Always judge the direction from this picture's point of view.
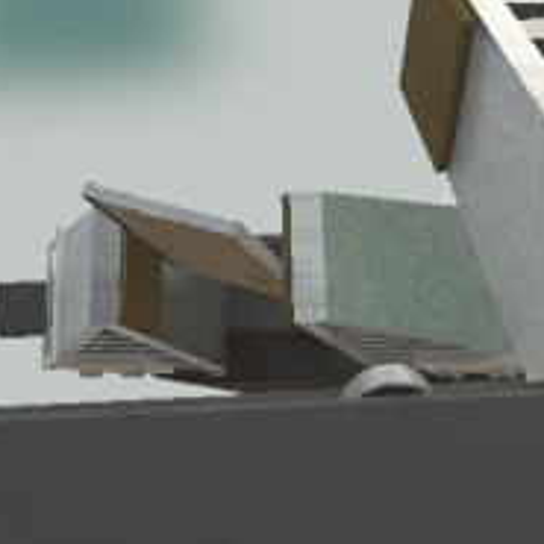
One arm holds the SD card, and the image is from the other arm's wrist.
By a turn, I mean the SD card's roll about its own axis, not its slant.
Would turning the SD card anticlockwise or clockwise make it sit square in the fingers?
anticlockwise
